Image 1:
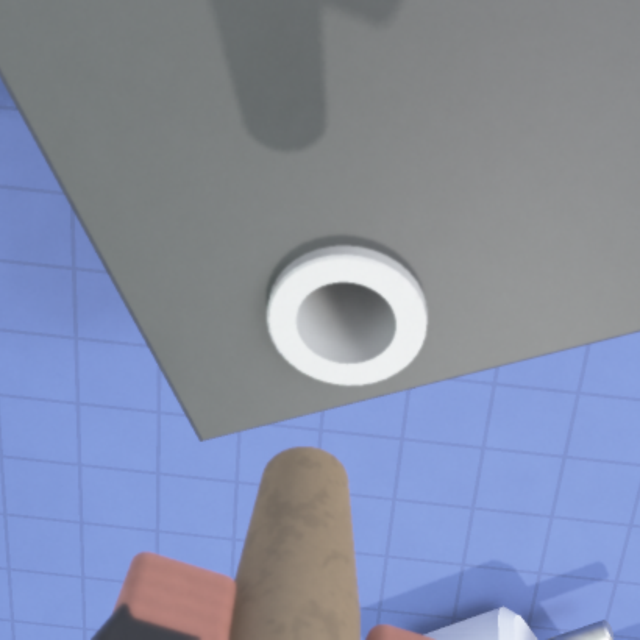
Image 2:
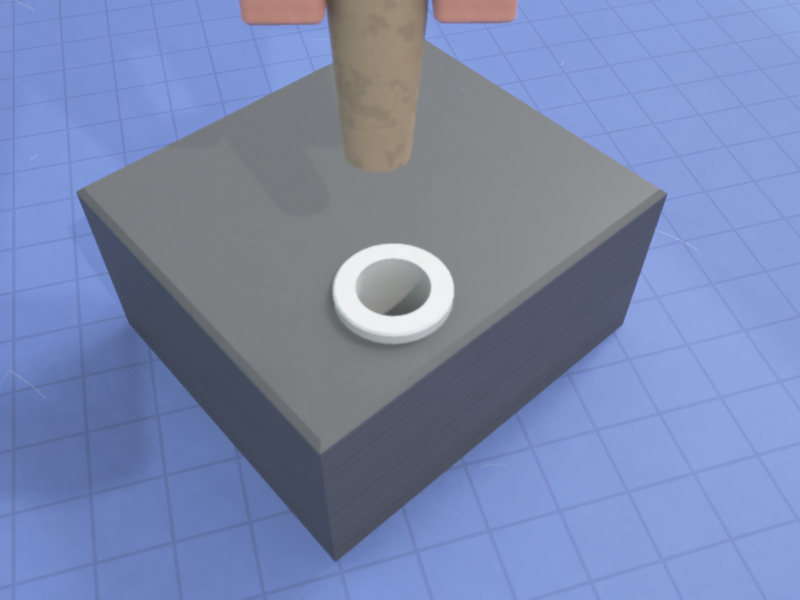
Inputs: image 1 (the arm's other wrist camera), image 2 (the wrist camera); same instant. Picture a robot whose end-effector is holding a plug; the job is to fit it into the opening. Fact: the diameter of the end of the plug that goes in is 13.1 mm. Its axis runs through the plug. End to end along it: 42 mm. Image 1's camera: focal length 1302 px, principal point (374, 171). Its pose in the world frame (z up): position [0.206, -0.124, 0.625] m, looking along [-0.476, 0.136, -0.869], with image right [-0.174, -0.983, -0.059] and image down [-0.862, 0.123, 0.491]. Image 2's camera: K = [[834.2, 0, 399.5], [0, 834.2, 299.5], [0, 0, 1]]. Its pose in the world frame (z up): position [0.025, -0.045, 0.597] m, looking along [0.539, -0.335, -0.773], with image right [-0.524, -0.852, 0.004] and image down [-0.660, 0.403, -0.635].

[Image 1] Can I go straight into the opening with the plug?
No. Swing the plug's tail end 2 degrees left and 6 degrees to the far side, pivoting on its tip. Shift the plug 2.3 mm right. Then slide it straight in.
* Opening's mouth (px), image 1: (346, 323)
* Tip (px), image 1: (305, 482)
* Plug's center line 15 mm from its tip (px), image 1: (297, 573)
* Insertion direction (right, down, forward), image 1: [0.06, -0.49, 0.87]
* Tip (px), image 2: (377, 152)
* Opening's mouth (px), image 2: (393, 286)
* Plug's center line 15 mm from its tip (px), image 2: (377, 59)
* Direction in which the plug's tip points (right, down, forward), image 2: [-0.02, 0.72, 0.69]
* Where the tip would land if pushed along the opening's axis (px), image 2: (380, 288)
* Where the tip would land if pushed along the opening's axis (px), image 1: (329, 320)
